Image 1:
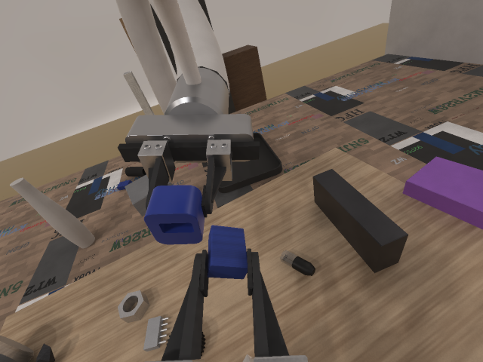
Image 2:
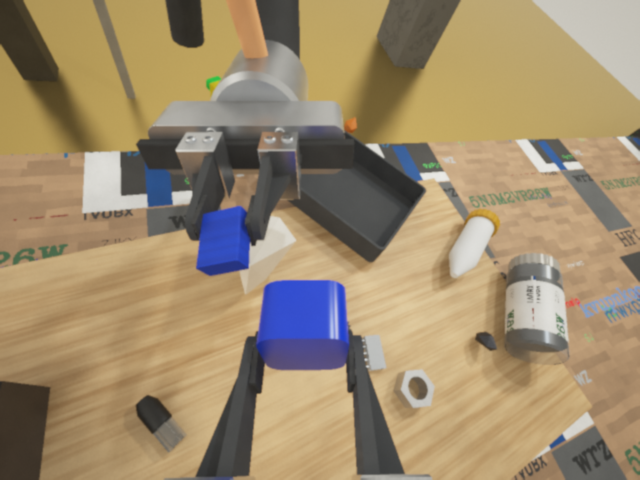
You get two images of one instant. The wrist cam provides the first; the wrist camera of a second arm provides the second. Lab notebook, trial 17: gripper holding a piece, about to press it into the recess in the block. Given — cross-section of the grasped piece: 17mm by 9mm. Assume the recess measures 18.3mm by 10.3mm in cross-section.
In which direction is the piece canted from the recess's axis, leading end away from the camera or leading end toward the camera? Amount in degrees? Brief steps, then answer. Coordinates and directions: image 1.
Leading end at (226, 232)
20 mm back along its center line: (227, 266)
If it were straight, that would be at (225, 271)
The difference has a component of 3.6 px toward the camera
At about 0.91 px/mm, that's 3.6 / 0.91 = 4.0 mm
Its back end leans asin(4.0 / 20) = 12° that way, so its leading end points away from the camera
Answer: Away, 12 degrees

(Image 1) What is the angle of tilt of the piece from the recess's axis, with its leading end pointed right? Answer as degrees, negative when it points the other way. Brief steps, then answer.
Leading end at (226, 232)
20 mm back along its center line: (227, 266)
If it were straight, that would be at (225, 271)
The difference has a component of 1.3 px right
At about 2.19 px/mm, that's 1.3 / 2.19 = 0.6 mm
Its back end leans asin(0.6 / 20) = 2° that way, so its leading end points left
Answer: -2

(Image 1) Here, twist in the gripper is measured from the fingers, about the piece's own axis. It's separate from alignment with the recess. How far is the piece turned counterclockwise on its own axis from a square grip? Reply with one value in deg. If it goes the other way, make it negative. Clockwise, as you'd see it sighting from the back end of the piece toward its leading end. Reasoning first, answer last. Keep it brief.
Across its leading end, its midline runs from (209, 230) to (241, 234)
Square in the fingers, that would run from (209, 234) to (242, 231)
So it's rolled about 16° clockwise
Answer: -16

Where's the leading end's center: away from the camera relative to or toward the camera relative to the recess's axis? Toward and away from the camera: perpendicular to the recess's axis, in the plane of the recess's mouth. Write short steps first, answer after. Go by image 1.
Image 1: leading end at (226, 232), recess at (176, 228)
Image 2: leading end at (222, 268), recess at (301, 299)
Let g be the gap along the axis, d the offset away from image 1's camera, and s the offset to the right in image 1
s ≈ 26.4 mm
In image 1 it looks -1.1 mm out along the axis: 0.86 g + 0.5 d - 0.06 s = -1.1
In image 2 it looks 10.4 mm out along the axis: 0.89 g - 0.44 d - 0.13 s = 10.4
Solving: g = 8.7 mm, d = -13.9 mm
Answer: Toward

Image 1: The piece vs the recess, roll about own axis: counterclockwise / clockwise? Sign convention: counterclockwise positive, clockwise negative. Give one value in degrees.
-16

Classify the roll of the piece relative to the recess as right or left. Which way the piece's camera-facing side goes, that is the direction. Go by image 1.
Right
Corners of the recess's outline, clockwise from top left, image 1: (158, 223), (191, 222), (194, 232), (163, 233)
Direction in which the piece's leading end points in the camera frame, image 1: [-0.10, -0.60, 0.79]
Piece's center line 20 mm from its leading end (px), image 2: (226, 221)
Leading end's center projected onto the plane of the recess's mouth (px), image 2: (218, 289)
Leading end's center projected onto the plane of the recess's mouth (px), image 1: (226, 218)

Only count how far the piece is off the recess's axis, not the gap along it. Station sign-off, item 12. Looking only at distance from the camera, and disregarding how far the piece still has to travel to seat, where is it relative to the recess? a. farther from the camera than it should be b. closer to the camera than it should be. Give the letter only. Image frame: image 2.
b

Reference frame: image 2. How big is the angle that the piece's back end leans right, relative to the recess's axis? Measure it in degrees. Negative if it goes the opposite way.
-6

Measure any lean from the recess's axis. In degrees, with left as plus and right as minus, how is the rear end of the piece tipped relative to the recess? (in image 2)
+6°
